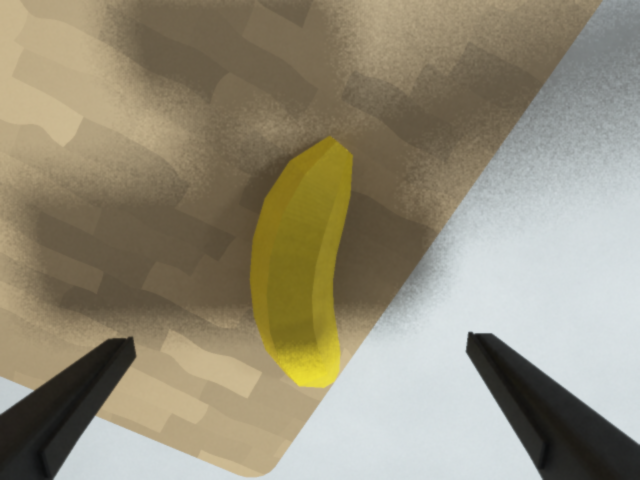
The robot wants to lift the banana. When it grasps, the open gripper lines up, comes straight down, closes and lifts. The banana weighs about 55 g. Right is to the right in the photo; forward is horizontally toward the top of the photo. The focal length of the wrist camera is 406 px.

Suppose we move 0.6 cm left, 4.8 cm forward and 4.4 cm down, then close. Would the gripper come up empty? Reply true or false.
true
